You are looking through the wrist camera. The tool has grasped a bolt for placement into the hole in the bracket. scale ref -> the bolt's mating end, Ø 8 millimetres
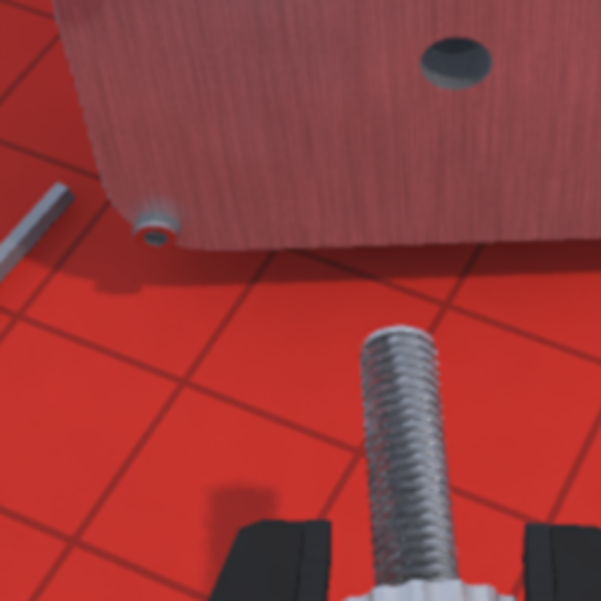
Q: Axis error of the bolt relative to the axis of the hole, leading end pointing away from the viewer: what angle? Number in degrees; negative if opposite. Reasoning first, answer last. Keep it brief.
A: If it were straight, the bolt would be seen about 54° from end-on
It's seen about 53° from end-on
Its back end leans 54 - 53 = 1° toward the viewer, so its leading end points away from the viewer
So: 1

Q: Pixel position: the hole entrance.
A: (456, 63)

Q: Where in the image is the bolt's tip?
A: (397, 348)

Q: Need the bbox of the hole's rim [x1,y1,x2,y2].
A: [420, 36, 491, 89]

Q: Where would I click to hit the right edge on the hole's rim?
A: (492, 62)

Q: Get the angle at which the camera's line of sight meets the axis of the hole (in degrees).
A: 44 degrees

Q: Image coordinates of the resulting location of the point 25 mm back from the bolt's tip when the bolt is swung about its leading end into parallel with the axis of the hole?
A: (402, 570)

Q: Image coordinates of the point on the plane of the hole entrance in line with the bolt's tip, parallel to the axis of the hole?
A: (391, 66)
